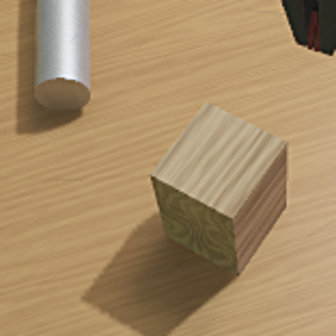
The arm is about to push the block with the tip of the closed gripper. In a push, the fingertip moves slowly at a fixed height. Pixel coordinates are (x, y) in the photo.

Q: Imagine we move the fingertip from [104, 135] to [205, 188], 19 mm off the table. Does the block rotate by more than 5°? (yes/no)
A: no
